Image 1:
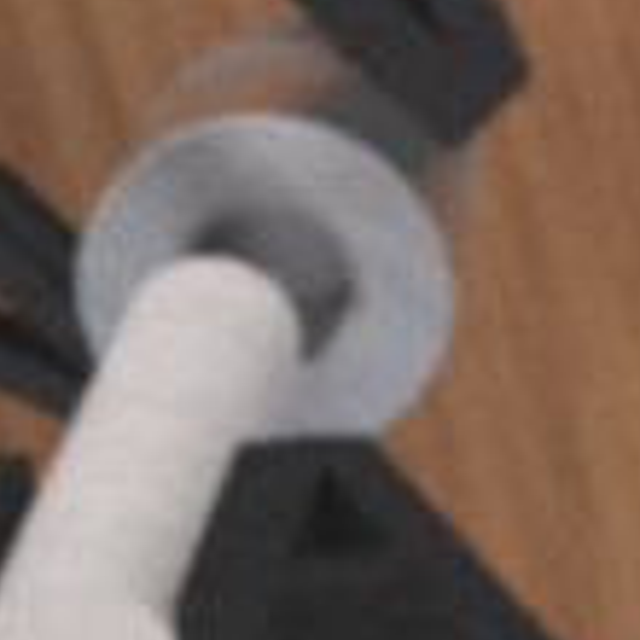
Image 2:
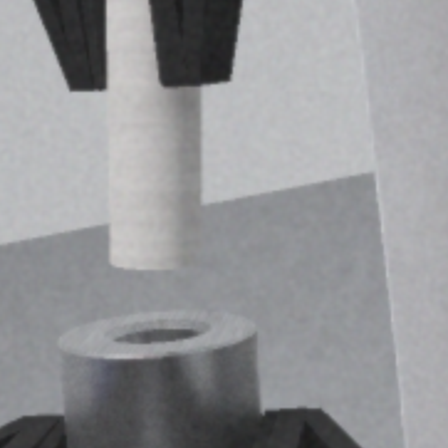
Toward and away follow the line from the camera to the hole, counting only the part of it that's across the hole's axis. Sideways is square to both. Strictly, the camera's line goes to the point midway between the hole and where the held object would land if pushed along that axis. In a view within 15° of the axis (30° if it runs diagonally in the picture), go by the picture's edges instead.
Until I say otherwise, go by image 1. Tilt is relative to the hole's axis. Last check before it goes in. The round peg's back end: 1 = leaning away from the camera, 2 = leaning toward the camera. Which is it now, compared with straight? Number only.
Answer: 1
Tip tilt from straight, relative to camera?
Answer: 3.8° toward the camera.
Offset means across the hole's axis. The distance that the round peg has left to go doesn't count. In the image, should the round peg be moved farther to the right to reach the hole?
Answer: Yes
